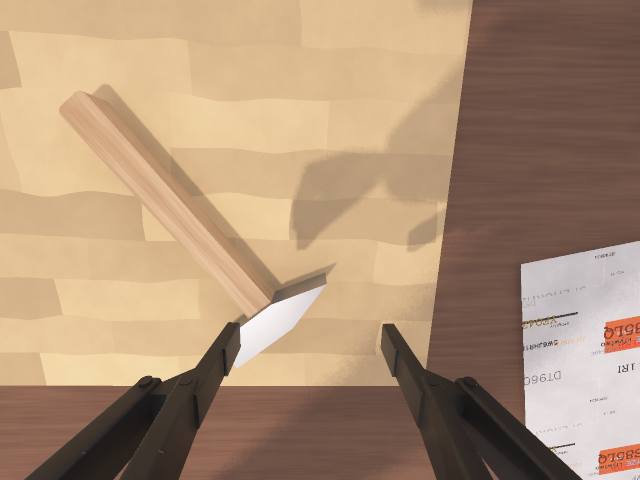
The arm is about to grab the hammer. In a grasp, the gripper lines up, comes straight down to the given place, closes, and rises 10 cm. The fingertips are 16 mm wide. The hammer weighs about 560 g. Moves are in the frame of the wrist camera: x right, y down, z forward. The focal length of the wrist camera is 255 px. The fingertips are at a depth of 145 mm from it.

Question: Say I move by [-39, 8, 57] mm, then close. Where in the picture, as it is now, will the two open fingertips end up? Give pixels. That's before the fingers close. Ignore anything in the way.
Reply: [214, 318] and [315, 319]

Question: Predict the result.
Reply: The fingers miss it, and close on air.
